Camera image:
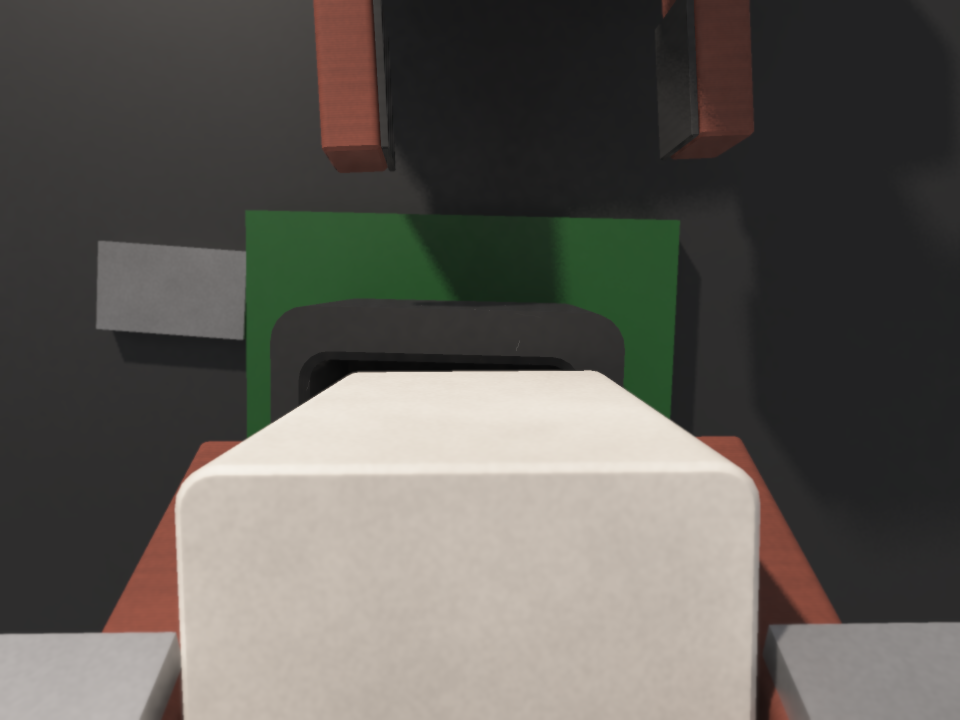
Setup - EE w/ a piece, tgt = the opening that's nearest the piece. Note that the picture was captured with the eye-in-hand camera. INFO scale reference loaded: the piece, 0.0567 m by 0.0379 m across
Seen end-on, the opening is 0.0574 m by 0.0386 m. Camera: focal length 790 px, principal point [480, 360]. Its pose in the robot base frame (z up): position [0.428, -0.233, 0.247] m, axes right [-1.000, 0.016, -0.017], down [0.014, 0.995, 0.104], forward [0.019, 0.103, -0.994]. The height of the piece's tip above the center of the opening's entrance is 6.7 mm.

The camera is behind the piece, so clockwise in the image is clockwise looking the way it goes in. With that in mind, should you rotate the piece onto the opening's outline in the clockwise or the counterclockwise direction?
Rotate it in the clockwise direction.
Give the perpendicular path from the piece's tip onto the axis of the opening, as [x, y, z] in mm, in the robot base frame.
[8.4, -0.7, 0.0]
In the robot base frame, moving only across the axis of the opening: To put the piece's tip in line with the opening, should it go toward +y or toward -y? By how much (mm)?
-y, 1 mm
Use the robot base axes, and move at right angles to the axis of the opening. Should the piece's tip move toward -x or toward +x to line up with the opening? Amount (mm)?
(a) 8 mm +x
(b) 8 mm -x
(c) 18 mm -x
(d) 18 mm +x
a
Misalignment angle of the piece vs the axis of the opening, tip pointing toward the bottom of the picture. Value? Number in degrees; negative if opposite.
1
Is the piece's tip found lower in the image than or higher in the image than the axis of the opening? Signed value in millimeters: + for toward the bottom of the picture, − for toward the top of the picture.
1
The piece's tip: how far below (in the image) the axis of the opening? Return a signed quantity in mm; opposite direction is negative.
1
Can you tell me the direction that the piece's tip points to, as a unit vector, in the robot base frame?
[0.01, 0.02, -1.00]
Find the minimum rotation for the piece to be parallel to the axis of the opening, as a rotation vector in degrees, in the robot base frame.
[-1, 1, 0]
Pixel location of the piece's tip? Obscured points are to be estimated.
[475, 460]
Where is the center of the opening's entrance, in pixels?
[438, 450]
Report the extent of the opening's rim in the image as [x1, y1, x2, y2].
[307, 359, 572, 540]
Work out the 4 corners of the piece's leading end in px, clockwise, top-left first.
[342, 375], [607, 373], [606, 544], [346, 545]
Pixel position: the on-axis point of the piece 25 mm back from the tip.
[474, 490]
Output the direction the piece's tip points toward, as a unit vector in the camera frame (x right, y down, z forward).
[0.00, -0.09, 1.00]
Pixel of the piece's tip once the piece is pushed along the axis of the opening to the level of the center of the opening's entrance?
[476, 453]
